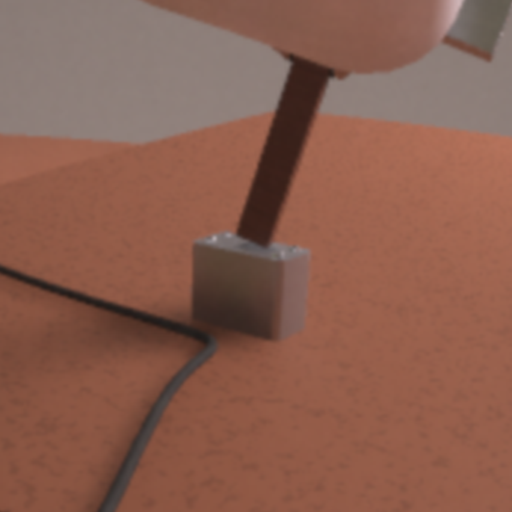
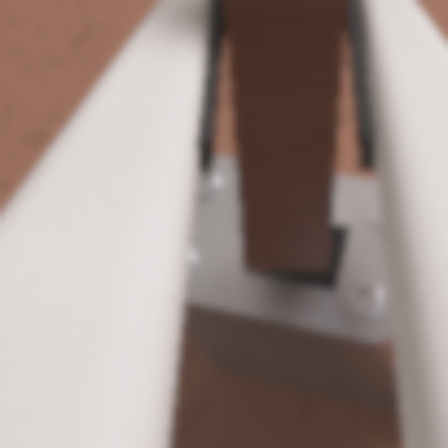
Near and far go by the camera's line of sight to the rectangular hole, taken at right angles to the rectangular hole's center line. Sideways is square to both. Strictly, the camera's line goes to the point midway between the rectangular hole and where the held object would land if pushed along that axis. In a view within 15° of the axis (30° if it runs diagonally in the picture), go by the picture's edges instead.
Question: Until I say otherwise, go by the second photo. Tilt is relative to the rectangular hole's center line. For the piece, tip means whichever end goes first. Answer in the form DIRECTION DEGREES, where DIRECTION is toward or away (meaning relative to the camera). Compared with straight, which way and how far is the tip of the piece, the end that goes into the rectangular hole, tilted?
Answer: away 12
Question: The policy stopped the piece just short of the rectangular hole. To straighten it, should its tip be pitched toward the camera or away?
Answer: Its tip should be pitched toward the camera.
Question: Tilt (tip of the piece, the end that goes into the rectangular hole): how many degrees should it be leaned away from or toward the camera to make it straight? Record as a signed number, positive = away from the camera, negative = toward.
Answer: -12°
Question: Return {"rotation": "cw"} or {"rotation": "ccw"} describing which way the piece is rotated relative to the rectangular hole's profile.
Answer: {"rotation": "ccw"}
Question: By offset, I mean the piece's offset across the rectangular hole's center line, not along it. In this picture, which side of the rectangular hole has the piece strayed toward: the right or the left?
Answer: It has strayed toward the left.
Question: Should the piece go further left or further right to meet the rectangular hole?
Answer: right
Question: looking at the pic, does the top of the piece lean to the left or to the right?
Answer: right
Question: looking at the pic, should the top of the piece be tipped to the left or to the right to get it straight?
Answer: left
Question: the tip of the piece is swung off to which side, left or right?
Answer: left
